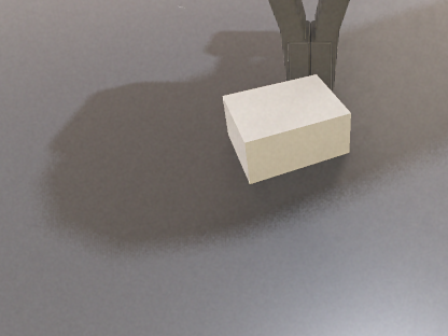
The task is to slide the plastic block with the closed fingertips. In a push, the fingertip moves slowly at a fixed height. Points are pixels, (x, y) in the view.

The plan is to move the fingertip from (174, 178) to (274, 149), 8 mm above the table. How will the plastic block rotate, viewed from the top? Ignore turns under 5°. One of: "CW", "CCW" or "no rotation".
CCW
